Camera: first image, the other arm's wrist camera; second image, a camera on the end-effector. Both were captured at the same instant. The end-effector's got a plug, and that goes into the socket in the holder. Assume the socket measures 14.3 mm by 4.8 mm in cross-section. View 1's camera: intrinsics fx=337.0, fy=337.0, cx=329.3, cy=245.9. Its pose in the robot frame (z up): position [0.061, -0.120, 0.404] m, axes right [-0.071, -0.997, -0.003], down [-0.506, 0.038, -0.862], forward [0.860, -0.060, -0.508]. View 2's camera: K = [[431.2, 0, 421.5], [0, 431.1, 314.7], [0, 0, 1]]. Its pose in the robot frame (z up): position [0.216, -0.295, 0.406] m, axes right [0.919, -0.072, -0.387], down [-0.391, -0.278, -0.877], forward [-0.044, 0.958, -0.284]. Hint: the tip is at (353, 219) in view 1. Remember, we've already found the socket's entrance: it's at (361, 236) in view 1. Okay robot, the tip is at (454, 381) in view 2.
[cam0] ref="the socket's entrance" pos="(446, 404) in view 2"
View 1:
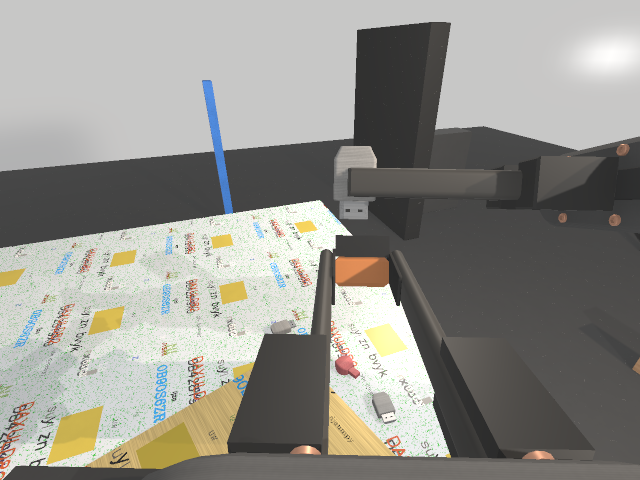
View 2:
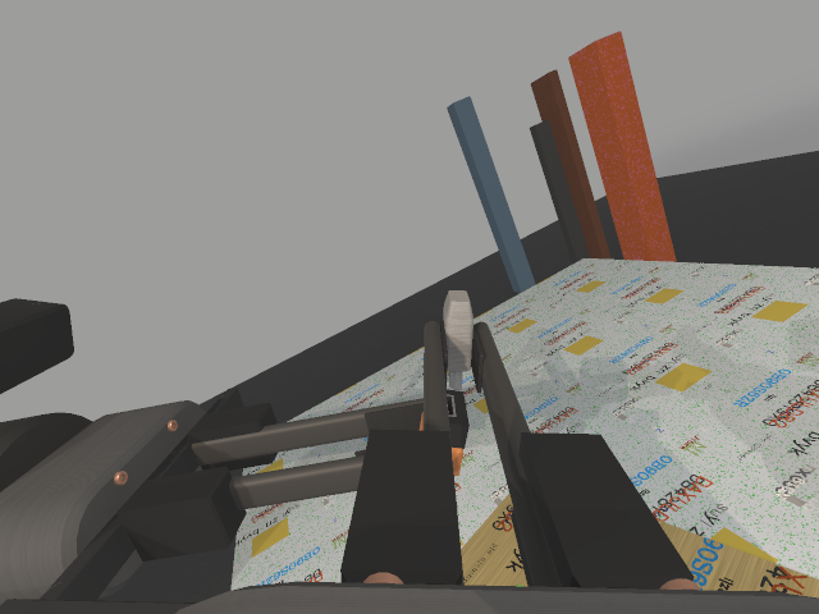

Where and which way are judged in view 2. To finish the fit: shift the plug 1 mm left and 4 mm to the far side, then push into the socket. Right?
Not yet. That move goes the wrong way. Swing the plug's rear end 7° right, pivoting on its tip. Shift the plug 1 mm left and 4 mm to the near side. Then push it straight in.
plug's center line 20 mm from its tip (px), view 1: (354, 178)
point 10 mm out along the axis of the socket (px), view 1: (361, 215)
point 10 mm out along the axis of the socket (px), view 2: (450, 381)
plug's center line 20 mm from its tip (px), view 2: (456, 333)
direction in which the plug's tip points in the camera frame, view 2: [-0.02, 0.95, 0.33]
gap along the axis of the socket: 8 mm
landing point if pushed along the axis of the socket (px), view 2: (450, 400)
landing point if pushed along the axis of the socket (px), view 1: (353, 236)
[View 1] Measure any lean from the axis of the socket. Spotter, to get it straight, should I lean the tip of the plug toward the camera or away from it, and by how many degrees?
Toward the camera, 7°
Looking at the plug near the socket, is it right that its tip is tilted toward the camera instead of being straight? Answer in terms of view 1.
No
